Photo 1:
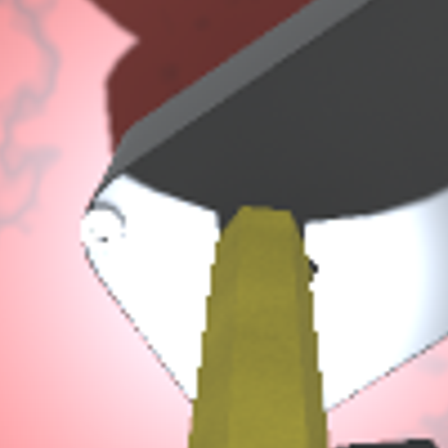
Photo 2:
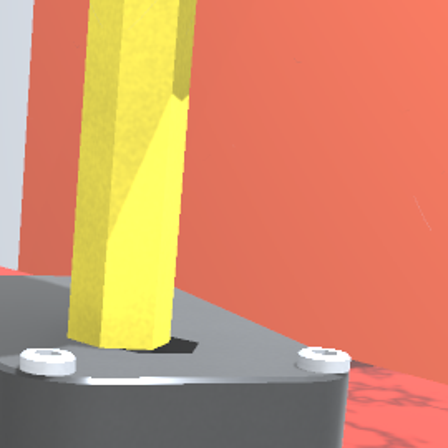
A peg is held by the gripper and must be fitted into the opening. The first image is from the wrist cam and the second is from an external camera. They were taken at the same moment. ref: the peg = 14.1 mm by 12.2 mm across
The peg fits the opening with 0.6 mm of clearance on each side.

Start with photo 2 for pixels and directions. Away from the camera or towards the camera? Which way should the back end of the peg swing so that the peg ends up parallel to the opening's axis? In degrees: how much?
0°

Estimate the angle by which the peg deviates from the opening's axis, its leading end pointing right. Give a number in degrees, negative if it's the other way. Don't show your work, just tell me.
0

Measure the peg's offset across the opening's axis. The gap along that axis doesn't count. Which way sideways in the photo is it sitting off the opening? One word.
left

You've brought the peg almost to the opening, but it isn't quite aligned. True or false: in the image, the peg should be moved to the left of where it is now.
False

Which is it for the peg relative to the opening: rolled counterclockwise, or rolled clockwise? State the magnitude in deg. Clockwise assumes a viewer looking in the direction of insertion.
11° clockwise
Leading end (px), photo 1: (261, 248)
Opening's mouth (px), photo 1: (267, 272)
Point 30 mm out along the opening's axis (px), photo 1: (268, 338)
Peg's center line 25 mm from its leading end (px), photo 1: (260, 299)
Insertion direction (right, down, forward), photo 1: [0.03, -0.28, 0.96]
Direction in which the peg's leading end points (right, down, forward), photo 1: [0.03, -0.28, 0.96]
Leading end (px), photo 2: (118, 339)
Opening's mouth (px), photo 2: (146, 342)
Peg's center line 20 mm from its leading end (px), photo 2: (129, 193)
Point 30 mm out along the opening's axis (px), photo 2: (163, 121)
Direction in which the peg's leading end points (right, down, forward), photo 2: [-0.07, 0.98, 0.19]
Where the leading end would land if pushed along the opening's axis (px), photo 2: (118, 340)
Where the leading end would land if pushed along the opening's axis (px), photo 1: (261, 248)

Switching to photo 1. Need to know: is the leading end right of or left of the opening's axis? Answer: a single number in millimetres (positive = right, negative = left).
-0.9

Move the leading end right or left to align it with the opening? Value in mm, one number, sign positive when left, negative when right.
-0.9
